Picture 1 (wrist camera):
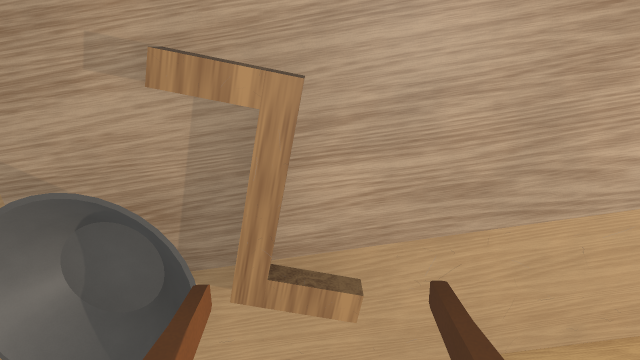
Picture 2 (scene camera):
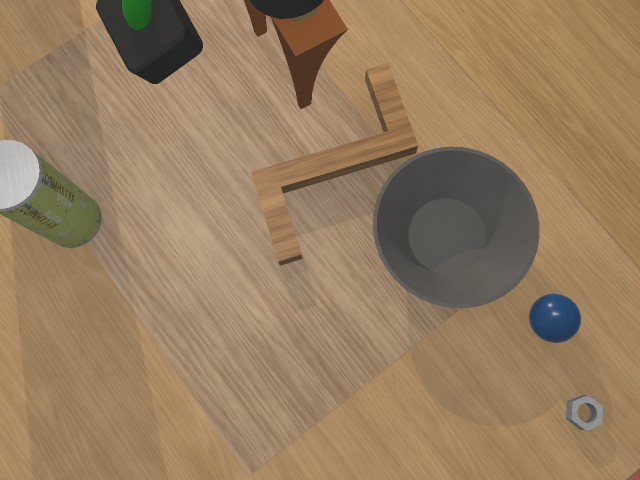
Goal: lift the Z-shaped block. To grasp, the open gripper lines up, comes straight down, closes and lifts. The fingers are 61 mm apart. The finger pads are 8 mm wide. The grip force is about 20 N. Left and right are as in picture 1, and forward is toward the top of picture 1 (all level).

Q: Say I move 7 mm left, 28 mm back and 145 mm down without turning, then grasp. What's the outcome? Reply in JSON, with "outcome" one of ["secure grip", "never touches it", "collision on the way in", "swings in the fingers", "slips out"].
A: {"outcome": "collision on the way in"}

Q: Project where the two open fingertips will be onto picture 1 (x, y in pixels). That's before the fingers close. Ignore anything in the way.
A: (258, 200) and (355, 199)

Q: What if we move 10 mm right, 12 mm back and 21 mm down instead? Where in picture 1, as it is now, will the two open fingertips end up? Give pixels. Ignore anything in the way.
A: (257, 289) and (439, 286)

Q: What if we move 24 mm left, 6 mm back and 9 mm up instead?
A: (112, 336) and (345, 332)

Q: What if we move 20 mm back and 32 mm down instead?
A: (236, 291) and (402, 288)

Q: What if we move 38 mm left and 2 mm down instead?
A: (78, 292) and (295, 288)

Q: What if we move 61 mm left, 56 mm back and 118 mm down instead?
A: (162, 261) and (265, 259)

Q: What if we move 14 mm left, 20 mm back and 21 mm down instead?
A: (188, 310) and (366, 307)

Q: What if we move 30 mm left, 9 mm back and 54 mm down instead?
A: (171, 238) and (320, 236)
